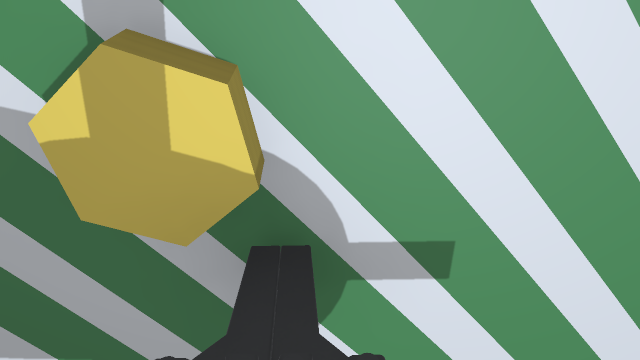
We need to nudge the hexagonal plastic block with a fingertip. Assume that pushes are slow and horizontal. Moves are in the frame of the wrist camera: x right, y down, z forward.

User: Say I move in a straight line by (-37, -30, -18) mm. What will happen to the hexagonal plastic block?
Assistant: It slides, and turns clockwise by about 45° (seen from above).
